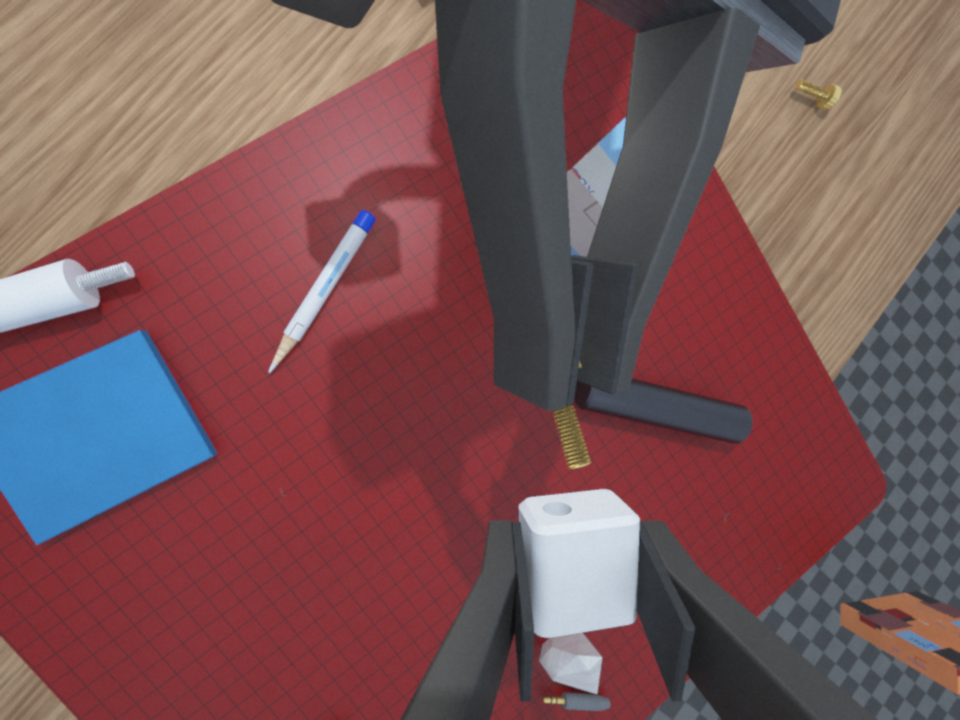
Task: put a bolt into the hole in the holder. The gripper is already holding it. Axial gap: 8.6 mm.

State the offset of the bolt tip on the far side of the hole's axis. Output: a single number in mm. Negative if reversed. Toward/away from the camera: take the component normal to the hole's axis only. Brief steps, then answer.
Tip at (579, 465), hole at (557, 508)
Gap along the axis ≈ 8.6 mm
Pushed straight in, it lands at (579, 498)
Its miss has a component of 11.5 px away from the camera
Scale that way ≈ 1.93 px/mm
Offset = 11.5 / 1.93 = 6.0 mm
Answer: 6.0
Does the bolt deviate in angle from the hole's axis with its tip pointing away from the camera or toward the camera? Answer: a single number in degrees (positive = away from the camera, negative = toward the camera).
-13
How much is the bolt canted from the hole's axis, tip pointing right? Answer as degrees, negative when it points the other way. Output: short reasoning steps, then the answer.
Tip at (579, 465)
10 mm back along its center line: (567, 425)
If it were straight, that would be at (579, 425)
The difference has a component of 11.9 px left
At about 4.2 px/mm, that's 11.9 / 4.2 = 2.8 mm
Its tail end leans asin(2.8 / 10) = 16° that way, so its tip points right
Answer: 16
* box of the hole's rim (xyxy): [542, 501, 571, 515]
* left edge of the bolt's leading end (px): (567, 468)
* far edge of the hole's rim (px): (557, 501)
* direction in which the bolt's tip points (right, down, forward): [0.26, 0.96, -0.10]
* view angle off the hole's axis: 63°
